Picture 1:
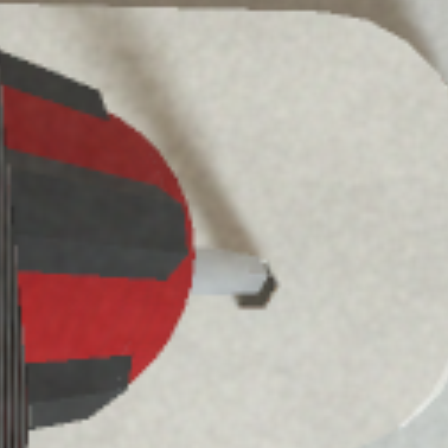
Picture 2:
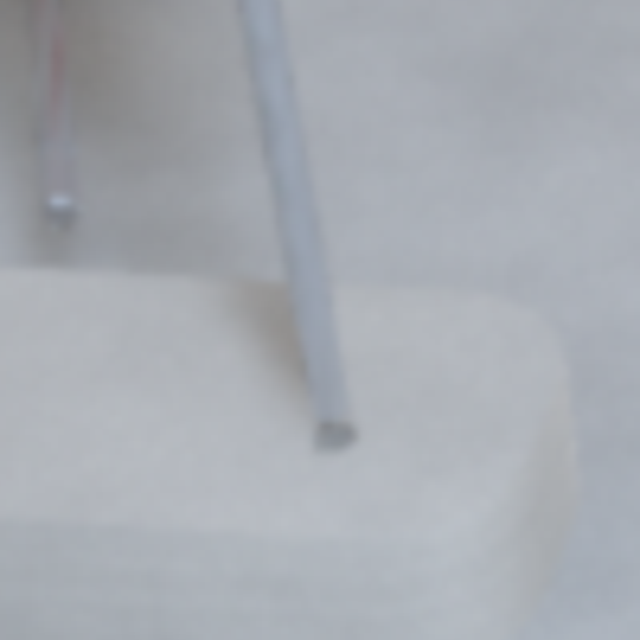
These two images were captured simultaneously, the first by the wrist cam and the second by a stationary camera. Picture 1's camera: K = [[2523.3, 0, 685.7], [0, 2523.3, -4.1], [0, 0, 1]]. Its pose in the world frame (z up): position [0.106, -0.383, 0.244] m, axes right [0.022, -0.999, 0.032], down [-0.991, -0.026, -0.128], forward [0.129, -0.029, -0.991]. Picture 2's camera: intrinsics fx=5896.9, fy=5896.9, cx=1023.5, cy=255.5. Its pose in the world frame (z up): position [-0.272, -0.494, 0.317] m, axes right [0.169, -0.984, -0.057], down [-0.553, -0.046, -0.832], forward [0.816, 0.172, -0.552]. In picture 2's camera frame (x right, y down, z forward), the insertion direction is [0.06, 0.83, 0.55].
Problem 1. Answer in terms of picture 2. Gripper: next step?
Shift the gripped screwdriver 0.7 mm towards the camera. Then push it straight in.
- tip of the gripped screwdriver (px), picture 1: (248, 274)
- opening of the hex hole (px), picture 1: (251, 284)
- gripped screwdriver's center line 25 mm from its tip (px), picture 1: (190, 269)
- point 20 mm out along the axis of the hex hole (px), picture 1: (213, 279)
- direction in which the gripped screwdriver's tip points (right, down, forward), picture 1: [-0.01, 0.12, 0.99]
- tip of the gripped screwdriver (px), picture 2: (331, 413)
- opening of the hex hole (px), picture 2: (332, 436)
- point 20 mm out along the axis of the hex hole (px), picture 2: (302, 235)
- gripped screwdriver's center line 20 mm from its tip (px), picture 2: (295, 211)
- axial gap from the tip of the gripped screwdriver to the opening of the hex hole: 1.9 mm
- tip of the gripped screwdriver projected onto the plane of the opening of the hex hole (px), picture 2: (334, 431)
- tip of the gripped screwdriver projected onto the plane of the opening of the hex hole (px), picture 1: (251, 275)
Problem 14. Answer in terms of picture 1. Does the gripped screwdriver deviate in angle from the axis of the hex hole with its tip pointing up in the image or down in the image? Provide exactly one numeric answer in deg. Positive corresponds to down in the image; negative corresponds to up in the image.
-0.3
